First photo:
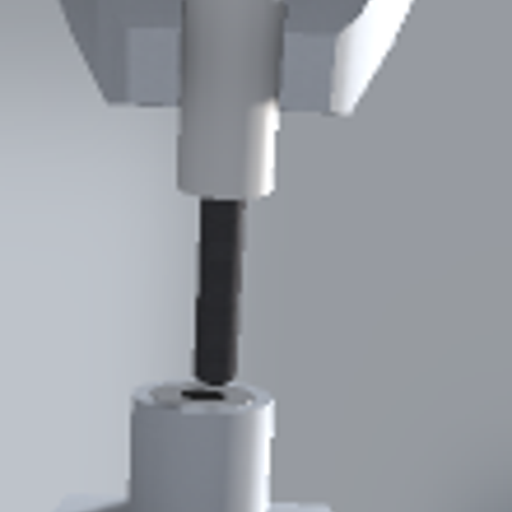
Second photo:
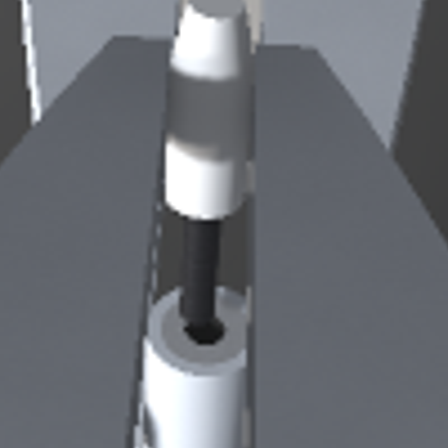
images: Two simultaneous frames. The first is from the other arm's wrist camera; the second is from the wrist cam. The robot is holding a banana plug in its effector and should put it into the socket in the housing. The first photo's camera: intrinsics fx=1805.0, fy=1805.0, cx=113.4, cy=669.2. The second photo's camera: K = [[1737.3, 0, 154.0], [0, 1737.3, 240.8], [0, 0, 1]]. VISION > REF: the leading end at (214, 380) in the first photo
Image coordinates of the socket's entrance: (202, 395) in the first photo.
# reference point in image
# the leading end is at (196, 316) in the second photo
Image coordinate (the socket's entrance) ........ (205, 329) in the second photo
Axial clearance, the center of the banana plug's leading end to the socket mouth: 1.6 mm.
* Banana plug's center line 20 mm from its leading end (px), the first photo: (225, 164)
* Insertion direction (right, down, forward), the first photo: [-0.03, 0.93, 0.38]
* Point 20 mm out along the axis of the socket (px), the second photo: (213, 209)
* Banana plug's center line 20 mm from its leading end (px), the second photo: (205, 177)
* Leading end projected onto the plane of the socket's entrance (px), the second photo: (196, 325)
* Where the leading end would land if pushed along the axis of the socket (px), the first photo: (213, 397)

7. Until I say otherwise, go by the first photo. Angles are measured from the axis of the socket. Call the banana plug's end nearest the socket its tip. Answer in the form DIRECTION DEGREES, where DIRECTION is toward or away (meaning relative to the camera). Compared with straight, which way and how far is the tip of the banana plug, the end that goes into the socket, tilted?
away 7

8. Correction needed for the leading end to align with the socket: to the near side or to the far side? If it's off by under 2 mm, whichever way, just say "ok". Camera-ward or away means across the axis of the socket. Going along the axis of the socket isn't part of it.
ok
